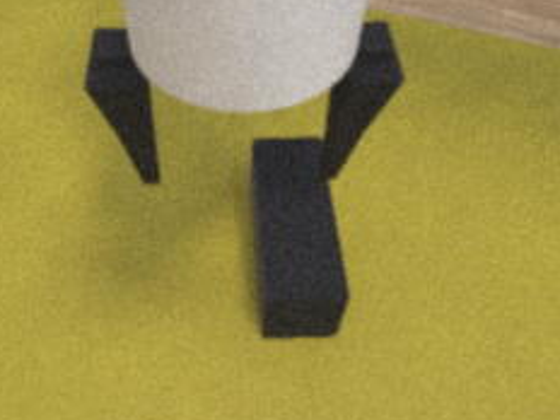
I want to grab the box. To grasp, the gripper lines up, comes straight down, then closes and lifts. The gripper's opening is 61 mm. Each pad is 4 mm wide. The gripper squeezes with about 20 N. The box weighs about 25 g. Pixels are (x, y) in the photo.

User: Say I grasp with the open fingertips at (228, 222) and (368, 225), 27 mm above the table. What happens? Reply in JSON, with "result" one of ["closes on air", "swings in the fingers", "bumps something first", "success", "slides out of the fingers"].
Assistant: {"result": "success"}
